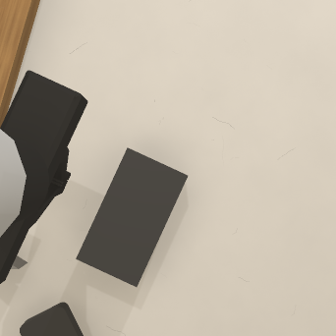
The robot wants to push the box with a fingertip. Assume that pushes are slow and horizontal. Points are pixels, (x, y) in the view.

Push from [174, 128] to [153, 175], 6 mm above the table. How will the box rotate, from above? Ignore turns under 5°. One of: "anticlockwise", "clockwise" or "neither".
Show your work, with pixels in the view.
In the view, it goes mostly down.
The center of mass is at [133, 214].
The push's line passes through the center of mass.
Pushing down, through the center of mass, slides it with almost no turn.
Answer: neither
